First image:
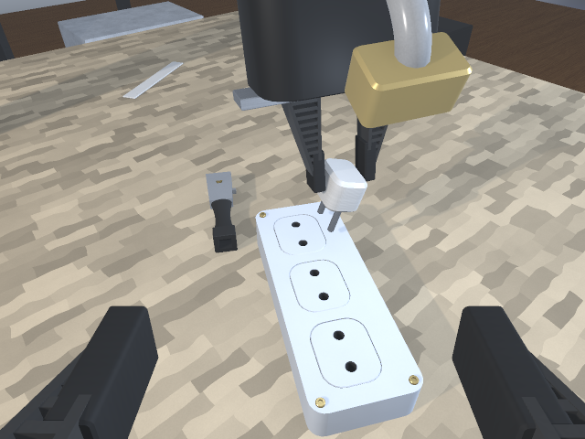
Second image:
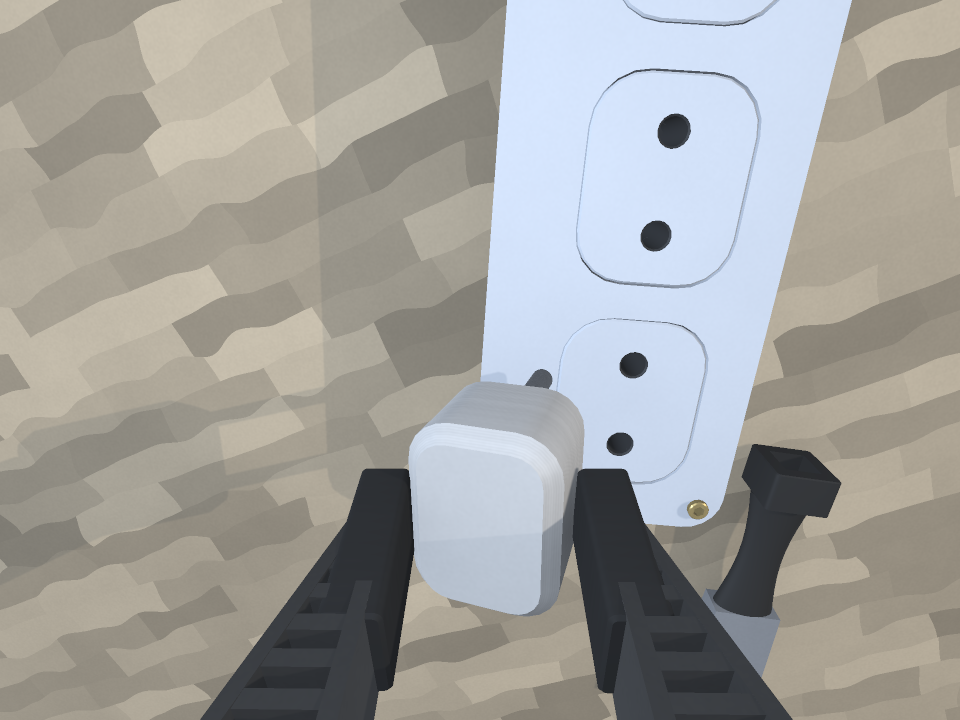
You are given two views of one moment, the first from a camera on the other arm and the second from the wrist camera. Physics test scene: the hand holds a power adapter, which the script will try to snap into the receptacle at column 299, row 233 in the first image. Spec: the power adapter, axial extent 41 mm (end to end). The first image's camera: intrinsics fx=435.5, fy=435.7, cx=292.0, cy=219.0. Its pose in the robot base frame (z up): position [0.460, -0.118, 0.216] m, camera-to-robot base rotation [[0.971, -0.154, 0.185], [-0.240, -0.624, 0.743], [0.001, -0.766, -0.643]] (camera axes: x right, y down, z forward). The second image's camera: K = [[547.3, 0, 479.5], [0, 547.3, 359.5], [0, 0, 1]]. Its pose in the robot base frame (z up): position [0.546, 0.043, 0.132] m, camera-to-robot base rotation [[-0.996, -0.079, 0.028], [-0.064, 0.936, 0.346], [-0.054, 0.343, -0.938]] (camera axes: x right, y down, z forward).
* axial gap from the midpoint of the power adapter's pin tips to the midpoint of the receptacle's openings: 4.7 mm
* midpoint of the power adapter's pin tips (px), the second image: [541, 419]
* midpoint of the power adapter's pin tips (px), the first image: [324, 221]
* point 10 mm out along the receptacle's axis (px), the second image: [636, 426]
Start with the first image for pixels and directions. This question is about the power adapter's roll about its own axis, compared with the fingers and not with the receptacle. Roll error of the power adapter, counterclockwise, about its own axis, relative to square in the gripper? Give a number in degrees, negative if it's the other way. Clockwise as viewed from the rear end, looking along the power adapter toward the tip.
0
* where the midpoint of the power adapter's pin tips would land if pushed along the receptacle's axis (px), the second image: [540, 410]
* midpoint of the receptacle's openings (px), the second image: [626, 405]
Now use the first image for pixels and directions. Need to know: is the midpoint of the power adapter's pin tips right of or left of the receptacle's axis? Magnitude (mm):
16.9 mm right
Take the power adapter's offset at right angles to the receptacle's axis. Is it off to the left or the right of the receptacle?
right
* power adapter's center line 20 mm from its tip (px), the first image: [334, 197]
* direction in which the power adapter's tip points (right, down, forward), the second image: [0.33, -0.31, 0.89]
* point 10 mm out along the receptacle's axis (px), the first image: [299, 222]
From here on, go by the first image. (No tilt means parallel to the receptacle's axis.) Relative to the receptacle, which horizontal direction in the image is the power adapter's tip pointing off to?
Left
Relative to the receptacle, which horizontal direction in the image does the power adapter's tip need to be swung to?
Right
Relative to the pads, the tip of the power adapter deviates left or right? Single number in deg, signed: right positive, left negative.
-18
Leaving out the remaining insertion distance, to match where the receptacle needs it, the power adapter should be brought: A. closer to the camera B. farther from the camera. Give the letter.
A
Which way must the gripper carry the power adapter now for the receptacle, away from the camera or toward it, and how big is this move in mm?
Toward the camera, 8.2 mm.
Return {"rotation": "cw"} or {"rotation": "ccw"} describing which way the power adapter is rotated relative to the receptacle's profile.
{"rotation": "ccw"}
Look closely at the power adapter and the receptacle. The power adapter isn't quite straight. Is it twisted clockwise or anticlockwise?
anticlockwise
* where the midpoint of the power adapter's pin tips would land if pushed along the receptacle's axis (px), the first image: [324, 226]
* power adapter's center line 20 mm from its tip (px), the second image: [516, 464]
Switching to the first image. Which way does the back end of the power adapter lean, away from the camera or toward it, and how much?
Away from the camera, 5 degrees.
